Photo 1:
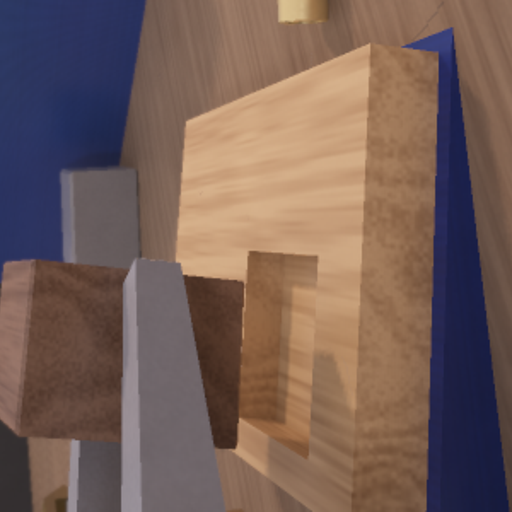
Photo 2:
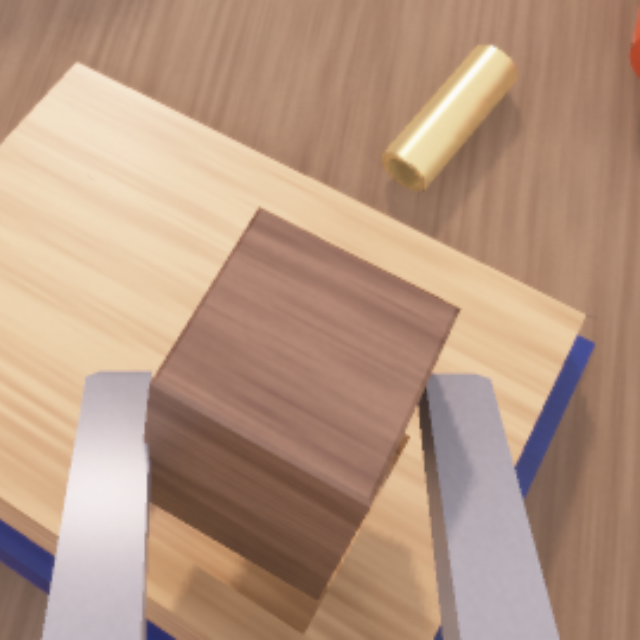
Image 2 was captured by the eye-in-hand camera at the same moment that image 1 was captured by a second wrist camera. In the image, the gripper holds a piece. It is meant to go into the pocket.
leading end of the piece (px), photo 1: (210, 356)
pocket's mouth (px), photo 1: (274, 343)
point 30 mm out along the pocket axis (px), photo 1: (80, 326)
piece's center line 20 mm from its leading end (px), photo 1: (79, 345)
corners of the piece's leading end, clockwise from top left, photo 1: (187, 283), (244, 284), (237, 445), (179, 419)
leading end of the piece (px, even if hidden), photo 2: (270, 461)
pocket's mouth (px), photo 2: (260, 470)
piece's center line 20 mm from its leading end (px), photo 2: (295, 388)
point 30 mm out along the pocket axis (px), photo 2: (270, 353)
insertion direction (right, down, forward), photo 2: [0.00, 0.65, 0.76]
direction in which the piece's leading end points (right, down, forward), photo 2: [-0.08, 0.62, 0.78]
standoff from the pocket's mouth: 10.8 mm
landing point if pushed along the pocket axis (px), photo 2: (266, 497)
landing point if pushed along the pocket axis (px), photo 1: (279, 362)
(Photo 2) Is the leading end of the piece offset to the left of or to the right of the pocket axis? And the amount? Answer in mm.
1.1 mm right
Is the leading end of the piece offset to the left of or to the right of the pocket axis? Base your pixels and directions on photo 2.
right
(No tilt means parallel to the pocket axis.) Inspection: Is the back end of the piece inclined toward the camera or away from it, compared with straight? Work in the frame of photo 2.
The back end is inclined 2° toward the camera.
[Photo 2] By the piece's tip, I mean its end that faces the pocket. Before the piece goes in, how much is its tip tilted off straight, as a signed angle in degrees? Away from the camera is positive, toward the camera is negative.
+2°
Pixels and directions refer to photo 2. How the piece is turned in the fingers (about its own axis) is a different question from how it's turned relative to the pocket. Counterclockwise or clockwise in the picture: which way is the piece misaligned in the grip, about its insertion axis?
clockwise
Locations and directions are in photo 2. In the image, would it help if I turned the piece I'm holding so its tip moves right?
Yes
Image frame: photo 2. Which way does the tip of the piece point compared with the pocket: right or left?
Left
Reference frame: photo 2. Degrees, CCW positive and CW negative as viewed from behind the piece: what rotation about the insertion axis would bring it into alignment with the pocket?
-4°
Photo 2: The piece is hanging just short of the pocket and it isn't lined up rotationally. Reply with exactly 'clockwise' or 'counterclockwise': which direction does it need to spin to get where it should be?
clockwise
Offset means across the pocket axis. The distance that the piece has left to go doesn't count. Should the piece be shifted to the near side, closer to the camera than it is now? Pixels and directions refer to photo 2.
No
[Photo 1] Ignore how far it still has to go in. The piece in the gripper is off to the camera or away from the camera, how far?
To the camera, 2.1 mm.
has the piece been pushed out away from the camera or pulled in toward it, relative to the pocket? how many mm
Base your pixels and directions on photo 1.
pulled in toward the camera, 2.1 mm
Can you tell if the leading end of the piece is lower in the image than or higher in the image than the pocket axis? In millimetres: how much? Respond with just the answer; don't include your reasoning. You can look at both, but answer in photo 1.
2.7 mm lower
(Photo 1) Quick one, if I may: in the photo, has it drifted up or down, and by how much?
Down, 2.7 mm
